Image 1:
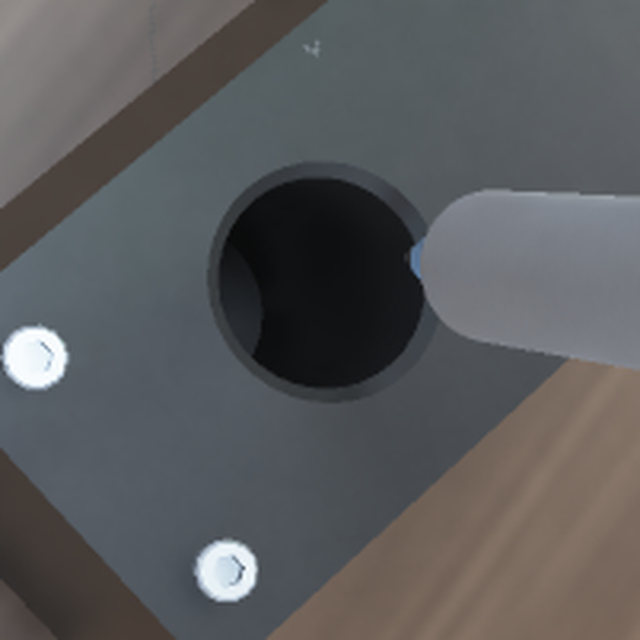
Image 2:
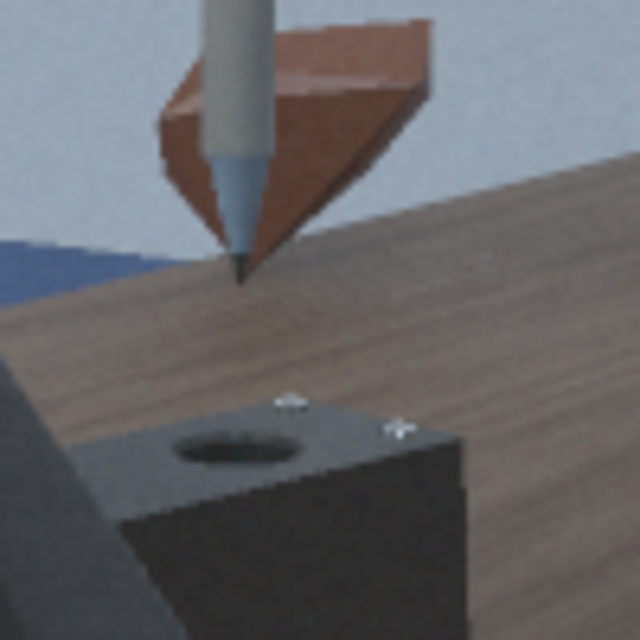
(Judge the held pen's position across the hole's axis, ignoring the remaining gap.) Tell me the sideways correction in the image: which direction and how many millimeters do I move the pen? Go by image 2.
Left, 1 mm
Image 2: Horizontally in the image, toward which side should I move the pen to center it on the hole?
The left.
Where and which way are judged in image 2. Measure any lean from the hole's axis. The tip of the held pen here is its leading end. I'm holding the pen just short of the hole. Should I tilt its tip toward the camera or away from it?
Away from the camera.
